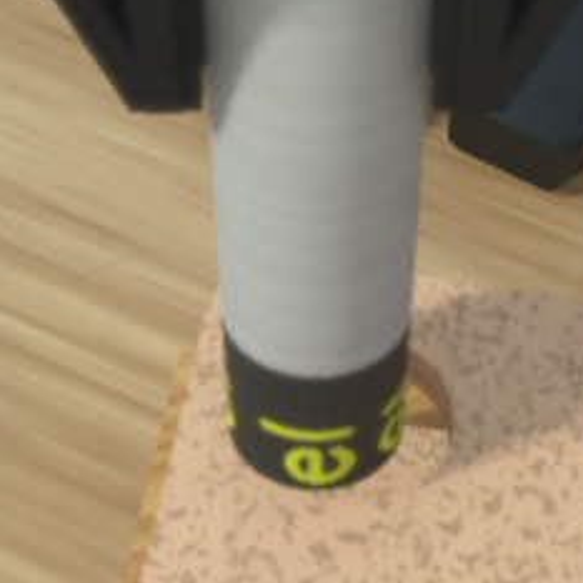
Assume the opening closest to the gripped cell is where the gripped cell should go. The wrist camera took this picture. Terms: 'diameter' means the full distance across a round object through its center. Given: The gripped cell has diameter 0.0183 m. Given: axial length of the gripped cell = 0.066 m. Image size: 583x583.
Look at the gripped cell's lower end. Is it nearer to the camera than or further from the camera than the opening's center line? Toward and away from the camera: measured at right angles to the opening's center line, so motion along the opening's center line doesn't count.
Nearer
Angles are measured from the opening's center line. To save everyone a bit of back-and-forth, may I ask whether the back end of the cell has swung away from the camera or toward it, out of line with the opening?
Away
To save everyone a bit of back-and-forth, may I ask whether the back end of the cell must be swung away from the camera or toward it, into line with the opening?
Toward
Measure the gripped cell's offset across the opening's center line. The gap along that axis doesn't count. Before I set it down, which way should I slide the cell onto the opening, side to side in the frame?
Right
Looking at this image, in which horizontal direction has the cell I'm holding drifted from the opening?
To the left.
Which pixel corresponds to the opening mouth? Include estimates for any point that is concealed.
[362, 417]
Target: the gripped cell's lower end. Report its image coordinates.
[315, 420]
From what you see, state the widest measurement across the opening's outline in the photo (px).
184 px
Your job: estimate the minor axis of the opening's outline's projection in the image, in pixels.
166 px
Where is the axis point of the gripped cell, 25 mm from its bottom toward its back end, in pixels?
[316, 259]
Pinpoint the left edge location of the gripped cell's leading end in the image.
[228, 418]
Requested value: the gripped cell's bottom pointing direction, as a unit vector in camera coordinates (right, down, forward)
[0.00, 0.65, 0.76]
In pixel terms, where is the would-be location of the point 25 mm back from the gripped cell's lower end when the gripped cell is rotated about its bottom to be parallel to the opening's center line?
[315, 303]
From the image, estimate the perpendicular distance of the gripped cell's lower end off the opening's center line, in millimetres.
5.2 mm
